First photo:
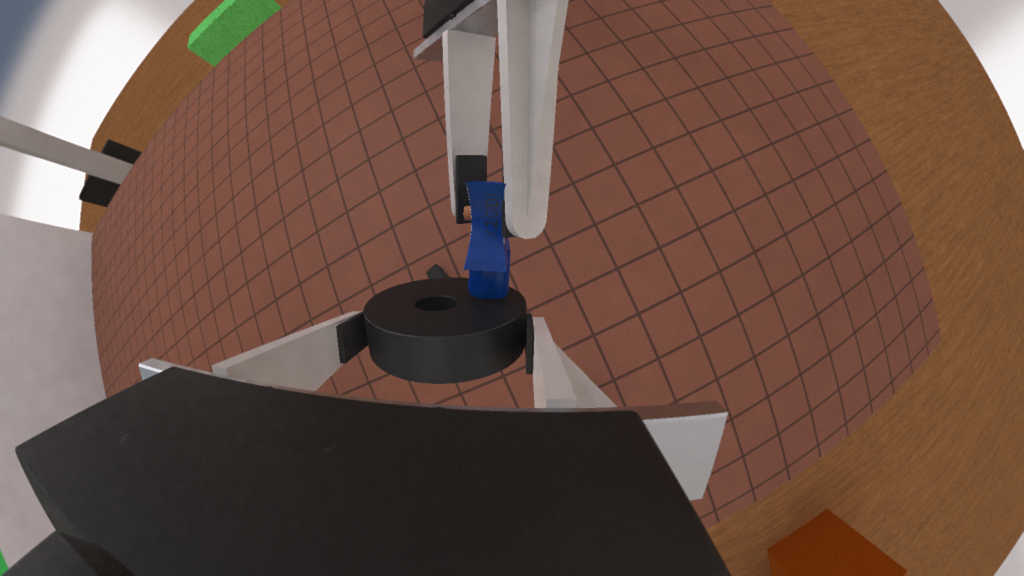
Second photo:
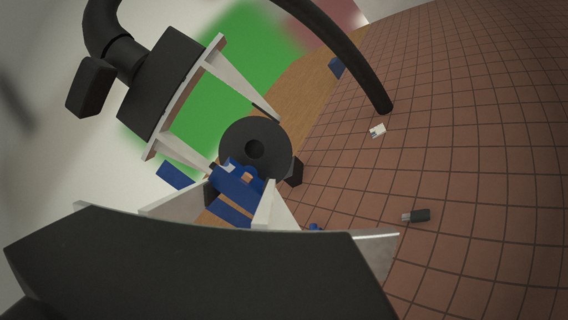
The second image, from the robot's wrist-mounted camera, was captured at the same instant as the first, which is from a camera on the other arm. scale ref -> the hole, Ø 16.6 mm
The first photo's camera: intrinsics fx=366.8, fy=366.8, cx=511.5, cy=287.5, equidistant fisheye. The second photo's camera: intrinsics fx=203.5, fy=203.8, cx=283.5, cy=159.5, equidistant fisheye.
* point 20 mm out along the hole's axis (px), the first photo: (433, 252)
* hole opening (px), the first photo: (436, 302)
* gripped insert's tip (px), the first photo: (488, 292)
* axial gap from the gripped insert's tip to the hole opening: 2 mm
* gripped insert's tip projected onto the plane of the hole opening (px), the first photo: (488, 296)

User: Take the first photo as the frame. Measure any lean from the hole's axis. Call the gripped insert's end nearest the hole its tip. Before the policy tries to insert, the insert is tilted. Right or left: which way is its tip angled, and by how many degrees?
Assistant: Left, 2 degrees

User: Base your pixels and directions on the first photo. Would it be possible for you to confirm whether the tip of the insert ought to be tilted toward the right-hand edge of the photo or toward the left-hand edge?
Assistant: It ought to be tilted toward the right-hand edge.
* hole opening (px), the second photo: (254, 149)

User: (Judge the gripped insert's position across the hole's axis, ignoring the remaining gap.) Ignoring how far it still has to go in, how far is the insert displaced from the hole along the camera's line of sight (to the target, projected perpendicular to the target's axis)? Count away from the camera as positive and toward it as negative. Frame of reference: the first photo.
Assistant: +5 mm
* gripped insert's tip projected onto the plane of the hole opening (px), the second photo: (249, 174)
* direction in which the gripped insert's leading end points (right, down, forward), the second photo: [0.01, -0.19, 0.98]
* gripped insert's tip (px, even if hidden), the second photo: (248, 174)
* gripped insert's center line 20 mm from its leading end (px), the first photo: (490, 243)
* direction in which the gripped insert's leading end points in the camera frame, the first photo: [-0.05, 0.95, 0.30]
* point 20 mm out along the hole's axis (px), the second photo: (250, 152)

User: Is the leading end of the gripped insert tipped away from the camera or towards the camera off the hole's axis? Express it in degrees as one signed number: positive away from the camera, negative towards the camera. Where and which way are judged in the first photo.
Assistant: -1
